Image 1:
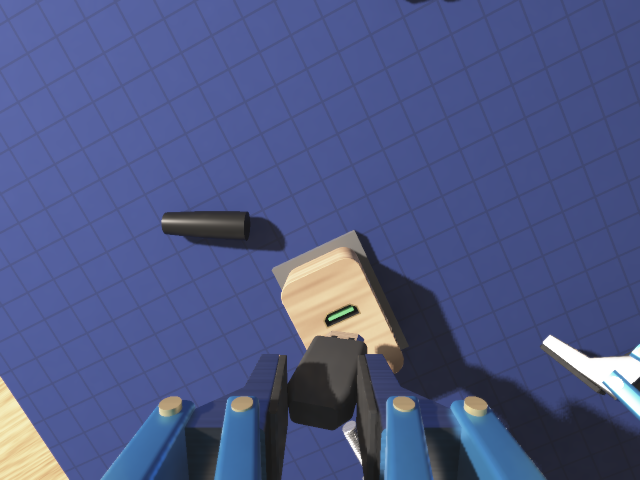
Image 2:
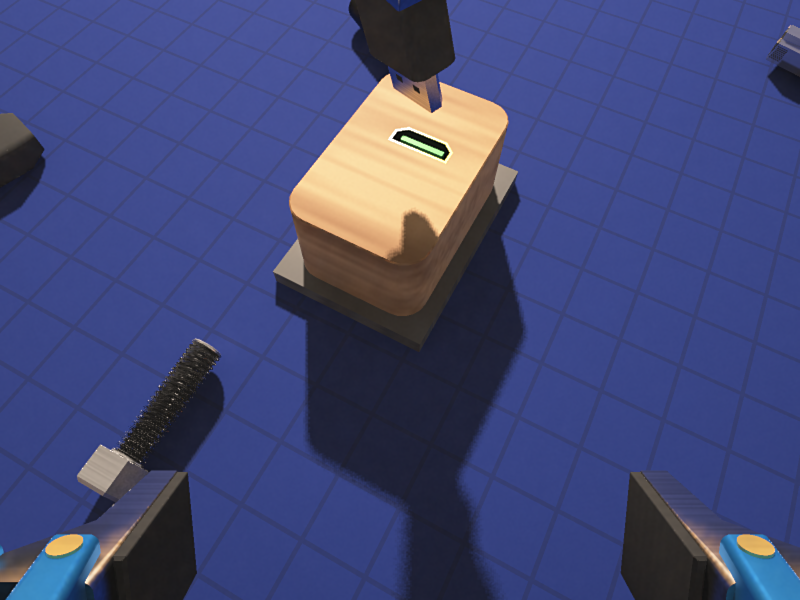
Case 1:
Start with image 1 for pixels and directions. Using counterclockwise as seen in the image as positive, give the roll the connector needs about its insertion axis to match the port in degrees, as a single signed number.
26

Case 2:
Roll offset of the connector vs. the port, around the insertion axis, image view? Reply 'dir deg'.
cw 26

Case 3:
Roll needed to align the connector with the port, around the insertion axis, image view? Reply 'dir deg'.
ccw 26

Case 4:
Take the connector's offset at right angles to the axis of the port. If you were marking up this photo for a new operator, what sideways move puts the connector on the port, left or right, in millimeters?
Left, 0.9 mm

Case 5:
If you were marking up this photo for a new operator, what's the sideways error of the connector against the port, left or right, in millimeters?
Right, 0.9 mm

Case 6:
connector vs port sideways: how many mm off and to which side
0.9 mm, right

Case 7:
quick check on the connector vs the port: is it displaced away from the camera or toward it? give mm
away from the camera, 2.4 mm

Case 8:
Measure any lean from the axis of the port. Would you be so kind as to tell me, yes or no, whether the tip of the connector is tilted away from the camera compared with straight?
No

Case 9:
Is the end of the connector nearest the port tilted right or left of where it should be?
right

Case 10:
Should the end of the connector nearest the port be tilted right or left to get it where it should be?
left
